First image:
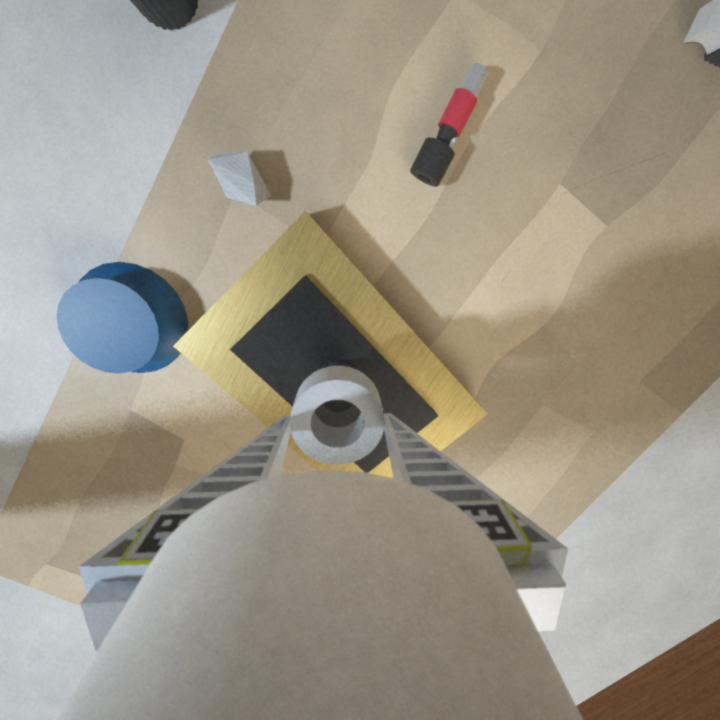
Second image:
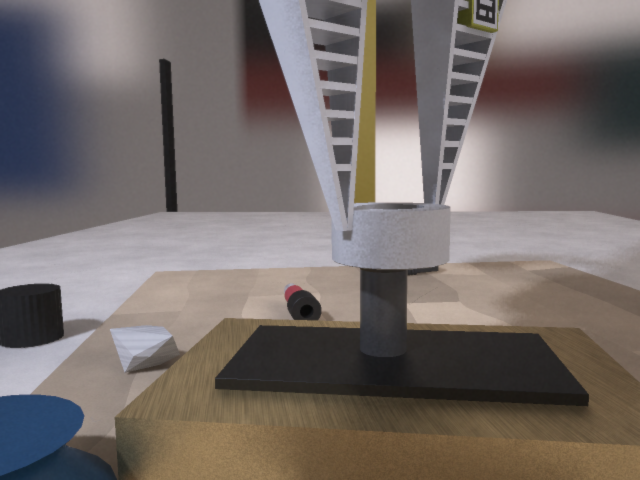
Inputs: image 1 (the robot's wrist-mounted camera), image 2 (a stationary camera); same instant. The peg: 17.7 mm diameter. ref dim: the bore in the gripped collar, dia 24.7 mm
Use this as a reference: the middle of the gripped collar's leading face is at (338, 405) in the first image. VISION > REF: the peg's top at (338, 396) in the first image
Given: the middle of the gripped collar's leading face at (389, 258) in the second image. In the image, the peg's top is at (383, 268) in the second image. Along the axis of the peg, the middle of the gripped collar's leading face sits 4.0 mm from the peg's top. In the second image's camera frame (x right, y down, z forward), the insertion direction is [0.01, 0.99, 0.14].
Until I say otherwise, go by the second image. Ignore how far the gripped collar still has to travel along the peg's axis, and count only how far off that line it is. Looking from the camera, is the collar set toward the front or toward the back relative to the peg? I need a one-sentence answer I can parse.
It is set toward the front.
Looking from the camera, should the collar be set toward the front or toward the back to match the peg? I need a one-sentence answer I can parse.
It should be set toward the back.
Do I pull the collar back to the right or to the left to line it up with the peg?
left
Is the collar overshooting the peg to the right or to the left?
right
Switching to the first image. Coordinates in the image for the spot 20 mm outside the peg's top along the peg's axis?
(337, 414)
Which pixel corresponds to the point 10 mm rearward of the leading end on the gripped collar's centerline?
(337, 414)
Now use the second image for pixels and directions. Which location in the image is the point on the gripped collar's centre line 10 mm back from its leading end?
(390, 232)
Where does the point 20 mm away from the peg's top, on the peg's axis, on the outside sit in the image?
(383, 215)
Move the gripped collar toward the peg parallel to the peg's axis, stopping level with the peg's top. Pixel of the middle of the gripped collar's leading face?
(389, 269)
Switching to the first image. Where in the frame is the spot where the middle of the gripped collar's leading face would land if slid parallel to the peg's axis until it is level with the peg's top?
(338, 402)
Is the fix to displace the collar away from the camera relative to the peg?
No
